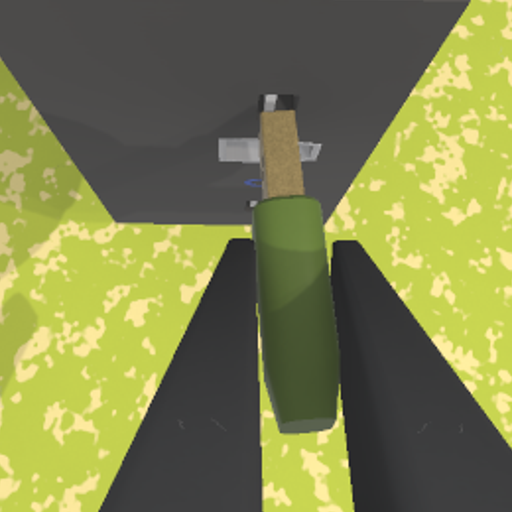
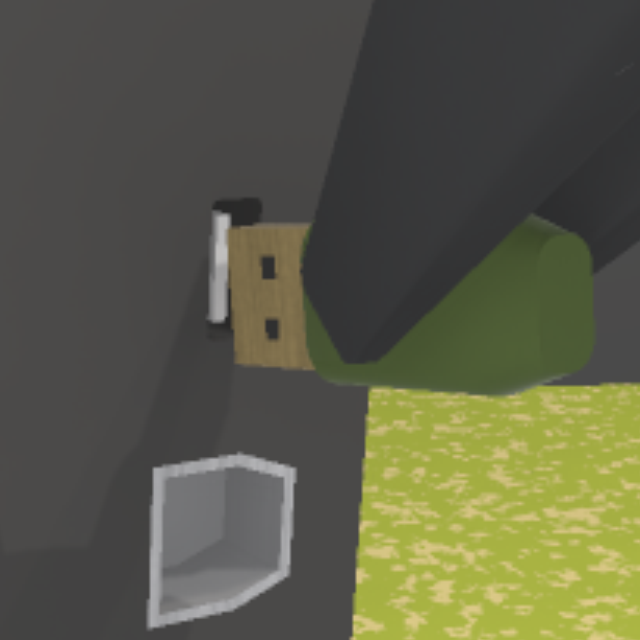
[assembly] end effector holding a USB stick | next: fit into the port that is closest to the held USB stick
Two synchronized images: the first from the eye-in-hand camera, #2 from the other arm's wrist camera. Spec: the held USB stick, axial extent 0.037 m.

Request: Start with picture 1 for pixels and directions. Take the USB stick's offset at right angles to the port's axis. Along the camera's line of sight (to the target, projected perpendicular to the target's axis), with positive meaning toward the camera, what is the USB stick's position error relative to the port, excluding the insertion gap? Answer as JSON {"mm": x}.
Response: {"mm": -1.7}
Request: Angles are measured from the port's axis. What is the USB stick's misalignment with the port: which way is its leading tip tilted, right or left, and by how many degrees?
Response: Left, 6 degrees
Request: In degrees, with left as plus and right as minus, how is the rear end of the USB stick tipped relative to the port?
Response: -6°
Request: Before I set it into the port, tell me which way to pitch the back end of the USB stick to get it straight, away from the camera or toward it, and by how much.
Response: Away from the camera by 10°
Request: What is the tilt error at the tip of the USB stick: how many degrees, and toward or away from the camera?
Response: 10° away from the camera
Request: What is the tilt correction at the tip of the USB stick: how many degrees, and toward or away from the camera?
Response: 10° toward the camera
